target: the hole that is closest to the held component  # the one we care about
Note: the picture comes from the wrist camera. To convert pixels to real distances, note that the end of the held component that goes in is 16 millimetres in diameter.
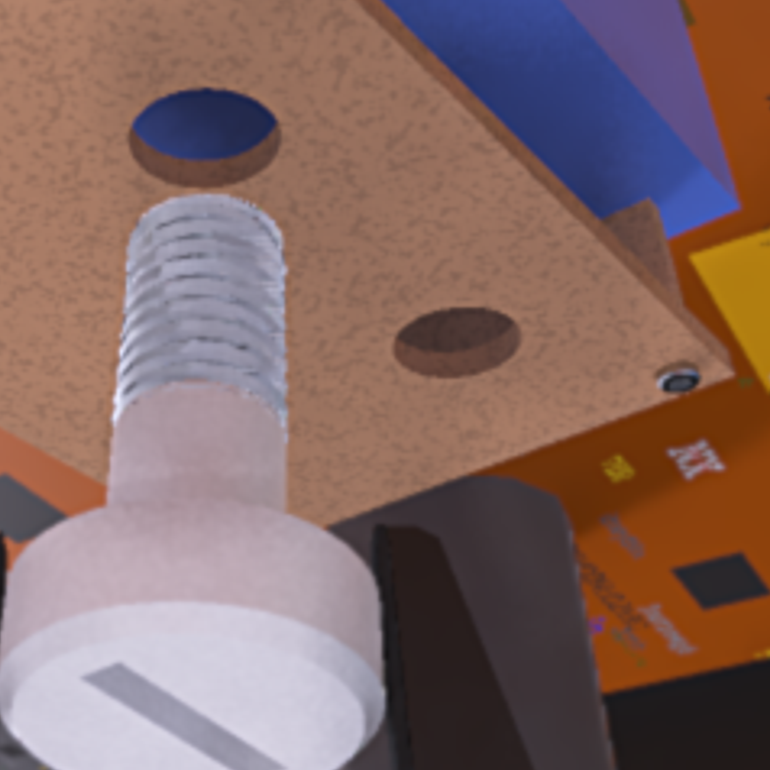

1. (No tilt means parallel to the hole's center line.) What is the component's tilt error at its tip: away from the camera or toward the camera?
The tip is off by 6.7° away from the camera.
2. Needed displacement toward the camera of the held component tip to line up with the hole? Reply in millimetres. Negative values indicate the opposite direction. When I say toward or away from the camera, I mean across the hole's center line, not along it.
0.0
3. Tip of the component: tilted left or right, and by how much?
Right by 2.8°
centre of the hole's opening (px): (205, 140)
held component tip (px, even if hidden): (207, 245)
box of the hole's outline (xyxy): [128, 88, 281, 188]
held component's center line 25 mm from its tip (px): (198, 448)
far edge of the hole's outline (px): (206, 188)
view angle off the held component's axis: 46.4 degrees
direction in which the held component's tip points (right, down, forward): [0.03, -0.70, 0.72]
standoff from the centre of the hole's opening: 13.9 mm
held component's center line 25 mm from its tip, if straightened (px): (213, 466)
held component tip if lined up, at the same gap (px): (207, 245)
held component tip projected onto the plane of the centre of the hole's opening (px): (204, 139)
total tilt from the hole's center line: 7.2 degrees
